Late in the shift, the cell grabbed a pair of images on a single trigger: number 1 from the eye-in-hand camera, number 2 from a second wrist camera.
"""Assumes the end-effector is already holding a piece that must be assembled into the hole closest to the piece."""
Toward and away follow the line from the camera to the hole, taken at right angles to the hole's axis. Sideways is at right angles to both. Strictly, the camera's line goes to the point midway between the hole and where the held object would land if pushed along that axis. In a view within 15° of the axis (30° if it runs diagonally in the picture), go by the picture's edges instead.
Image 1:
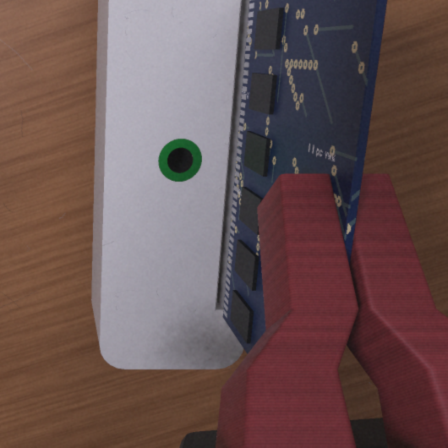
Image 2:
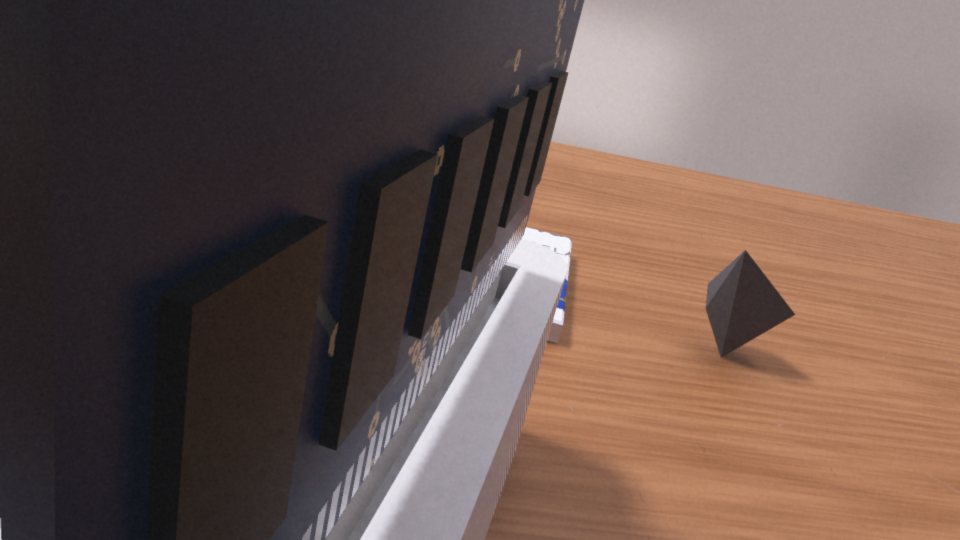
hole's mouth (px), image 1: [233, 160]
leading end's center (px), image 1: [238, 164]
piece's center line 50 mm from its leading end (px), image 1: [317, 210]
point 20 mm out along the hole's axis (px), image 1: [256, 174]
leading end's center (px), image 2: [425, 372]
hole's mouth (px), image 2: [415, 417]
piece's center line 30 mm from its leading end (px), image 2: [500, 29]
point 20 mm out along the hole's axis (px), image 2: [459, 217]
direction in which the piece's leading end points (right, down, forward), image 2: [-0.22, 0.90, 0.39]
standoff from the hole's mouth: 5.0 mm
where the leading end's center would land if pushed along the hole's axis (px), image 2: [415, 418]
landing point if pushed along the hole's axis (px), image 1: [233, 160]

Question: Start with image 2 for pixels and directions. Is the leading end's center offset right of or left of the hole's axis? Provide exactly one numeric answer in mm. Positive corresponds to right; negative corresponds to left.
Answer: 0.0

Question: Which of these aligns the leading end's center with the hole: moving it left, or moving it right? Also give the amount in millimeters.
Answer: 0.0 mm
